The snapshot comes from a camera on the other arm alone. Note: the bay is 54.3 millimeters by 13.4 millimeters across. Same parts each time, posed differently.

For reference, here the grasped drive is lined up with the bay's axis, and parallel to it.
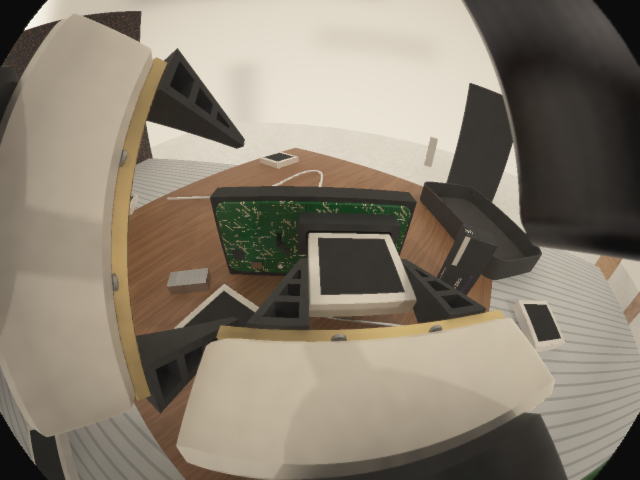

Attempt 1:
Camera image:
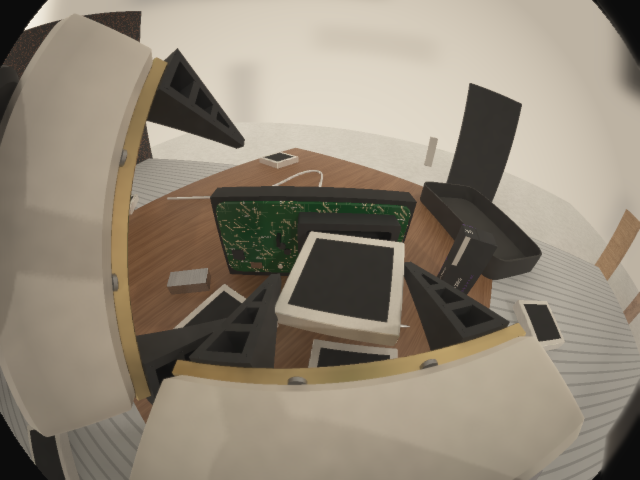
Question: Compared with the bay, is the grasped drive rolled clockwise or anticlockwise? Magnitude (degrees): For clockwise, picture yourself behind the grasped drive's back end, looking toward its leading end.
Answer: anticlockwise, 7.3°
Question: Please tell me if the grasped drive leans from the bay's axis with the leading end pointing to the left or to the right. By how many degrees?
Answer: right, 18.8°
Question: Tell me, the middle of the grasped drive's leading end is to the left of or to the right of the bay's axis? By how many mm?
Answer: right, 3.0 mm
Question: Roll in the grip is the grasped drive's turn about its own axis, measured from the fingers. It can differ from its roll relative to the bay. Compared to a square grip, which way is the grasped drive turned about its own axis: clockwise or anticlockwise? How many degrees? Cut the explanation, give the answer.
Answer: anticlockwise, 0.6°
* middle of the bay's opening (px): (349, 240)
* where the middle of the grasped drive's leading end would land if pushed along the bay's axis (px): (351, 226)
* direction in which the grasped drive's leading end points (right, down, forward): [0.28, -0.66, 0.70]
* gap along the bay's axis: 16.5 mm

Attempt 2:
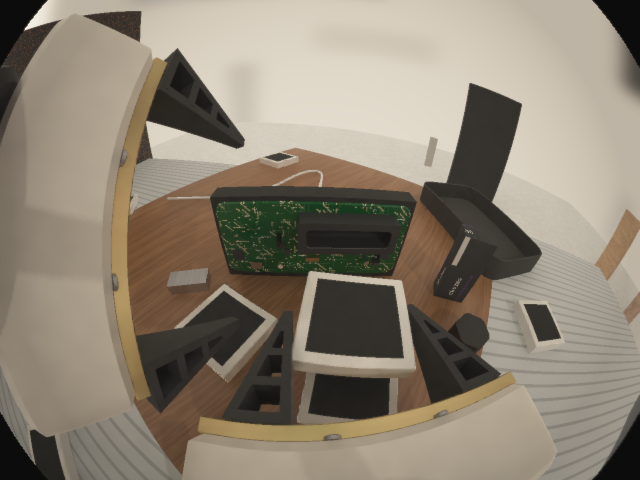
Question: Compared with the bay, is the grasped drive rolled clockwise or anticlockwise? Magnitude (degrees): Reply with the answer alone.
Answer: 0.0°
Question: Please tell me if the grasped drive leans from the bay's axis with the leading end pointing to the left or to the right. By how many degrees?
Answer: right, 8.0°
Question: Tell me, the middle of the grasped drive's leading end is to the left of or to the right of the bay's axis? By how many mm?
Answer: left, 2.0 mm
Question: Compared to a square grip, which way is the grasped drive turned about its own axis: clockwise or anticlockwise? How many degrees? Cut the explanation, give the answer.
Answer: clockwise, 0.3°
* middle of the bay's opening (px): (349, 240)
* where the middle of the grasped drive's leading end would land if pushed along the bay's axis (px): (348, 248)
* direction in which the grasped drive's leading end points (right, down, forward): [0.12, -0.58, 0.81]
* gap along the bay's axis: 29.5 mm
